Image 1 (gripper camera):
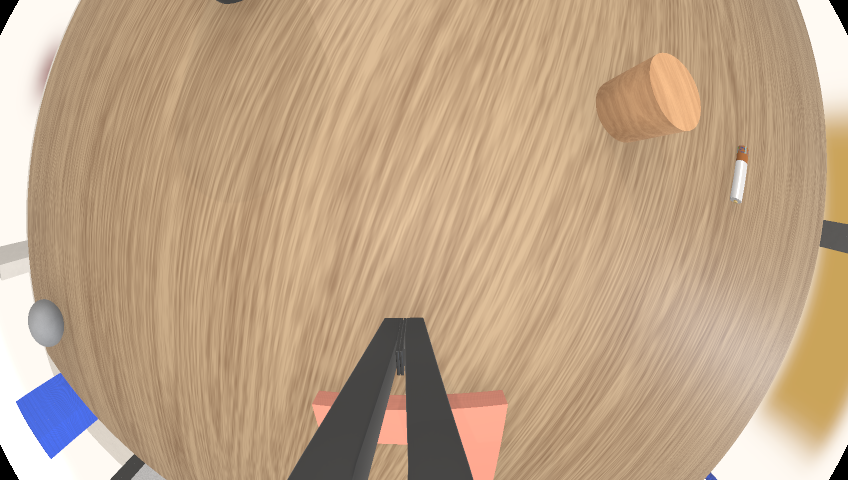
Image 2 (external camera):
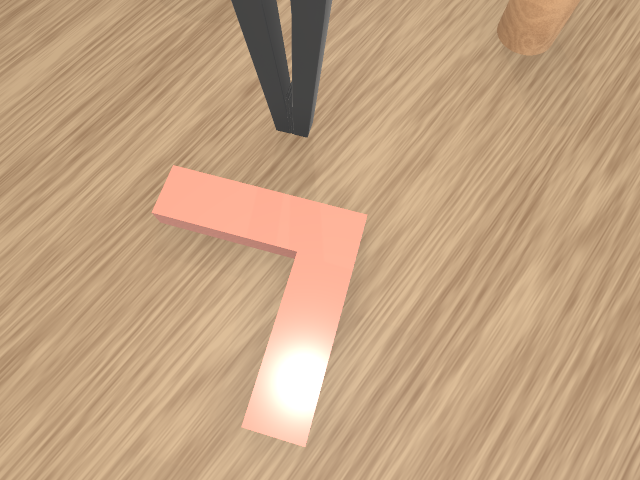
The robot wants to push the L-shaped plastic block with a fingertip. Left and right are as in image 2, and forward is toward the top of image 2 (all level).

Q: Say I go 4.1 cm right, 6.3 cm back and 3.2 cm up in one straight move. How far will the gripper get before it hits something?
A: All the way
